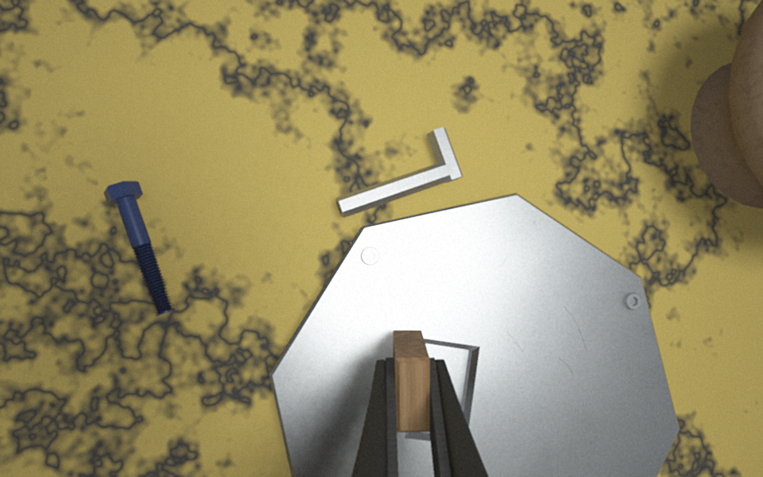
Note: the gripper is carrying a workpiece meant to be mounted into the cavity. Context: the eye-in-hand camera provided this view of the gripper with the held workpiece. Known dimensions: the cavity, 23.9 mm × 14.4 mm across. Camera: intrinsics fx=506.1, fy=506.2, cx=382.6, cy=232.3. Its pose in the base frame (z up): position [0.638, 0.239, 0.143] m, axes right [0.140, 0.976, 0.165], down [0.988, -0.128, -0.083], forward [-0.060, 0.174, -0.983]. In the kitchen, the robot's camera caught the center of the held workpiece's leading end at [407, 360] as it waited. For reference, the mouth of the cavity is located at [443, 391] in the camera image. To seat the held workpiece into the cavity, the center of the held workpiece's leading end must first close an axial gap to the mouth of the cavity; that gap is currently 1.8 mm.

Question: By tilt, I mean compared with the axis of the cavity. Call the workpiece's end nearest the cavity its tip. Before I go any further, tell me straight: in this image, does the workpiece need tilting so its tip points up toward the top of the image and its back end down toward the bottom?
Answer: No
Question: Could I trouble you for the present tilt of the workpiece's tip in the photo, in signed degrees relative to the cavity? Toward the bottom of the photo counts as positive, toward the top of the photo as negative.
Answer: -9°
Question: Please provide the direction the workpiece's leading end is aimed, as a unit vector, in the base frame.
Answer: [-0.14, 0.18, -0.97]
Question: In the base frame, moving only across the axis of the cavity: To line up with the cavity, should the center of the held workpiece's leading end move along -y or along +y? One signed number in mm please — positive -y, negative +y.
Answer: -9.1
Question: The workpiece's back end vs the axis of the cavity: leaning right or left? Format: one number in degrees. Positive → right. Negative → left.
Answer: -9
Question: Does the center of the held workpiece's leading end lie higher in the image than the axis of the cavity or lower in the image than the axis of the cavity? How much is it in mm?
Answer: Higher, 9.0 mm
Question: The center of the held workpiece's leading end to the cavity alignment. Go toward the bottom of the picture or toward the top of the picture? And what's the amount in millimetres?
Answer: Down, 9.0 mm
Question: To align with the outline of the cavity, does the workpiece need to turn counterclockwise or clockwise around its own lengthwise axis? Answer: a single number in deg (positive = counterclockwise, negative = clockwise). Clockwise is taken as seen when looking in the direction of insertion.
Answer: -11
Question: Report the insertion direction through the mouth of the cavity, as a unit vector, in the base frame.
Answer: [0.00, 0.00, -1.00]
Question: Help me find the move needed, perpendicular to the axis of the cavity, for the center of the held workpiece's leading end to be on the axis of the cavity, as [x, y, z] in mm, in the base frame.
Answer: [10.4, 9.1, 0.0]
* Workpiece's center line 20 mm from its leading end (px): [411, 388]
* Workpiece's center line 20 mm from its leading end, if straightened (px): [425, 374]
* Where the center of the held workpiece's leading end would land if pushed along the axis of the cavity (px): [405, 359]
